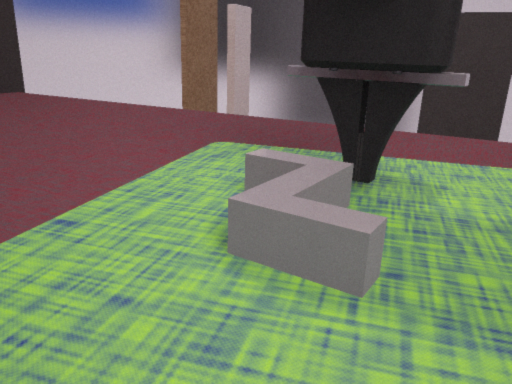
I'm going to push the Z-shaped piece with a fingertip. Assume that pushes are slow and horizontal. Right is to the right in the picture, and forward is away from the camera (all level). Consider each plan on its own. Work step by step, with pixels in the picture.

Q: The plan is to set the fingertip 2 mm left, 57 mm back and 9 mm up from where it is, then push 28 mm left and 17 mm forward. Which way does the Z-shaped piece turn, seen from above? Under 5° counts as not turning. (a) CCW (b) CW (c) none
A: Center of mass: (298, 202)
Path: (386, 196) to (318, 183)
Looking along the push, its line passes 25 mm right of the center of mass.
Pushing on the right turns it counterclockwise.
Answer: a

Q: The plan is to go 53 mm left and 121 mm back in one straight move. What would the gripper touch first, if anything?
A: Path of the gripper's tip: (358, 180) to (276, 285)
Height above the table: 4 mm to 4 mm
After 31 mm, a finger hits the Z-shaped piece at (353, 163).
Answer: The Z-shaped piece

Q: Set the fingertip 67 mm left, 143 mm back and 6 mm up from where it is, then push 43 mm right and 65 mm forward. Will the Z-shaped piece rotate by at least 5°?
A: Center of mass: (298, 202)
Path: (230, 306) to (345, 218)
Looking along the push, its line passes 23 mm right of the center of mass.
Pushing on the right turns it counterclockwise.
Answer: Yes.

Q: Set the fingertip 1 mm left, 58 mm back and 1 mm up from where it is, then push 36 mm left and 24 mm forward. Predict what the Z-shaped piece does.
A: Center of mass: (298, 202)
Path: (386, 214) to (301, 195)
Looking along the push, its line passes 26 mm right of the center of mass.
Pushing on the right turns it counterclockwise.
Answer: It slides, and turns counterclockwise by about 30° (seen from above).

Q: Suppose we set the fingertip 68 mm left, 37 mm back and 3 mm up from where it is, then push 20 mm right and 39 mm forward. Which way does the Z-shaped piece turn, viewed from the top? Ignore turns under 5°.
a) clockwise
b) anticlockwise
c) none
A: Center of mass: (298, 202)
Path: (238, 190) to (274, 171)
Looking along the push, its line passes 36 mm left of the center of mass.
Pushing on the left turns it clockwise.
Answer: a
